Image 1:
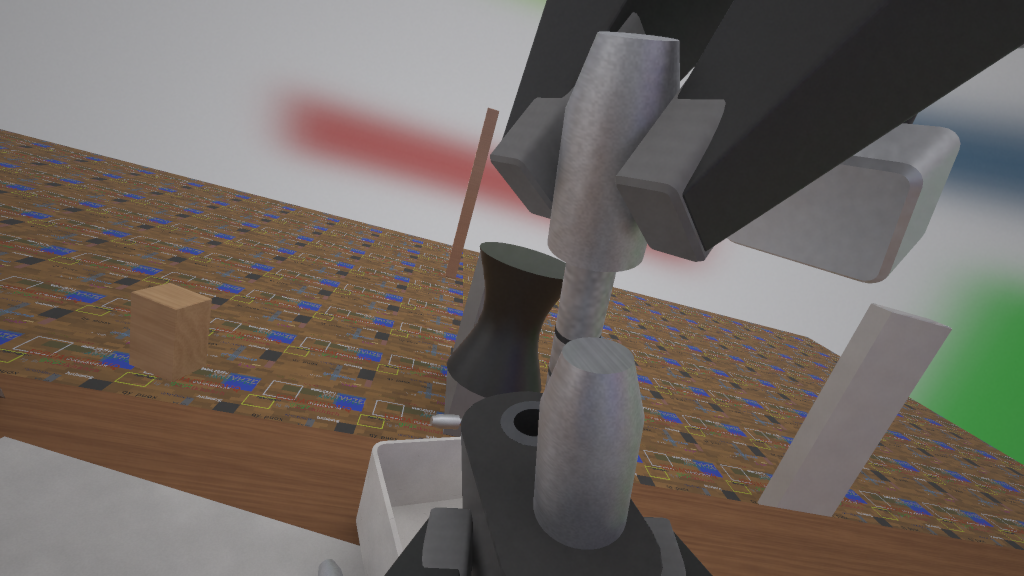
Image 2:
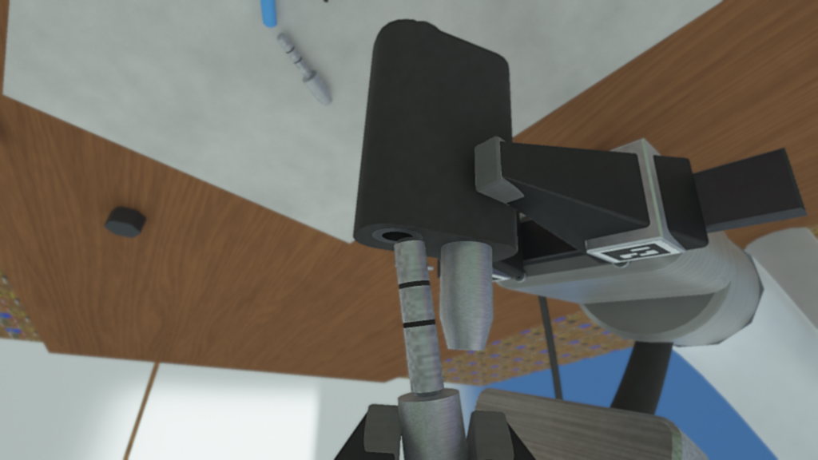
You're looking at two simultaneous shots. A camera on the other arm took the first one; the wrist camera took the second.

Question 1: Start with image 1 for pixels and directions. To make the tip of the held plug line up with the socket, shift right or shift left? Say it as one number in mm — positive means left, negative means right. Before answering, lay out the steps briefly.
Leading end at (561, 414), socket at (534, 422)
Gap along the axis ≈ 1.7 mm
Pushed straight in, it lands at (560, 422)
Its miss has a component of 25.4 px right
Scale that way ≈ 6.26 px/mm
Offset = 25.4 / 6.26 = 4.1 mm
So: 4.1
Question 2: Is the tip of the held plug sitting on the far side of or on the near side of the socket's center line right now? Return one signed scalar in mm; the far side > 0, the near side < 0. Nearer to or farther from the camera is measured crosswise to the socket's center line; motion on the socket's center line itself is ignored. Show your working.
Image 1: leading end at (561, 414), socket at (534, 422)
Image 2: leading end at (408, 239), socket at (397, 236)
Let g be the gap along the axis, d the offset away from image 1's camera, and s the offset to the right in image 1
s ≈ 4.1 mm
In image 1 it looks 1.6 mm out along the axis: 0.78 g + 0.63 d - 0.02 s = 1.6
In image 2 it looks 0.5 mm out along the axis: 0.95 g - 0.21 d - 0.23 s = 0.5
Solving: g = 1.7 mm, d = 0.6 mm
So: 0.6
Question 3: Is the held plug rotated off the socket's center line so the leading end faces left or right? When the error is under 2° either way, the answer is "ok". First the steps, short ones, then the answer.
Leading end at (561, 414)
50 mm back along its center line: (631, 65)
If it were straight, that would be at (592, 61)
The difference has a component of 33.7 px right
At about 9.53 px/mm, that's 33.7 / 9.53 = 3.5 mm
Its back end leans asin(3.5 / 50) = 4° that way, so its leading end points left
So: left
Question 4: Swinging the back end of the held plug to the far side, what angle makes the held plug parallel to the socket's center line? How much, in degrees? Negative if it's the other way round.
10
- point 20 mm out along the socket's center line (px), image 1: (541, 309)
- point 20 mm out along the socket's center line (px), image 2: (391, 331)
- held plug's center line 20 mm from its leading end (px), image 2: (421, 339)
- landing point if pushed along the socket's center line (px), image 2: (409, 232)
